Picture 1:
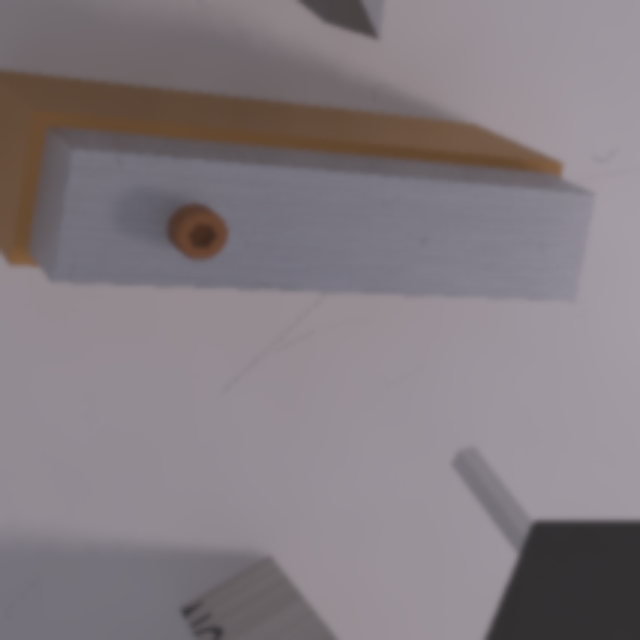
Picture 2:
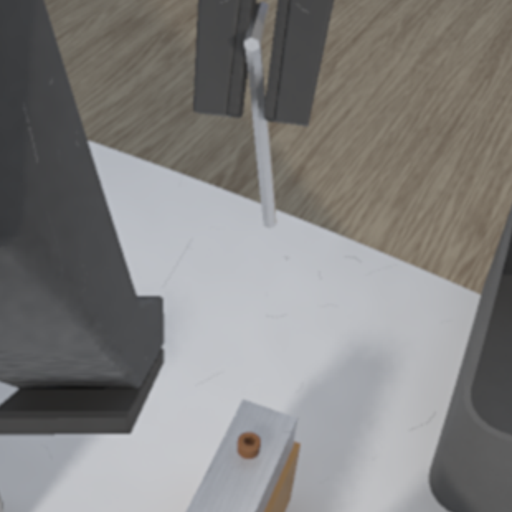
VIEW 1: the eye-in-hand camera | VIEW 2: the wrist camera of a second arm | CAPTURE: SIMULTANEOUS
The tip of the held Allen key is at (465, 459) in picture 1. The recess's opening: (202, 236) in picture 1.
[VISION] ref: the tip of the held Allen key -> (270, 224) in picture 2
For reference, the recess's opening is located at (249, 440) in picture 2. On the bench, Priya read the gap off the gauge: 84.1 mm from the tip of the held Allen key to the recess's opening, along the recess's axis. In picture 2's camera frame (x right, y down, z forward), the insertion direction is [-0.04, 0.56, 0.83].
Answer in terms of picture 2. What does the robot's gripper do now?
Tilt the held Allen key's tail end 8 degrees to the right and 3 degrees nearer to the camera, pivoting on its tip. Roll it 14 degrees clockwise, as seen from its tail end. Then push it straight in.
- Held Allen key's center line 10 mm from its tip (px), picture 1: (508, 516)
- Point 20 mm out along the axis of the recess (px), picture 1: (249, 275)
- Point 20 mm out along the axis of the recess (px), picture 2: (253, 399)
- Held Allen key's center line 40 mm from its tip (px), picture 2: (254, 62)
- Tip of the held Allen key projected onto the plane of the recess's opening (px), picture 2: (249, 440)
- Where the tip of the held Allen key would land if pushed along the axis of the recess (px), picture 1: (202, 236)
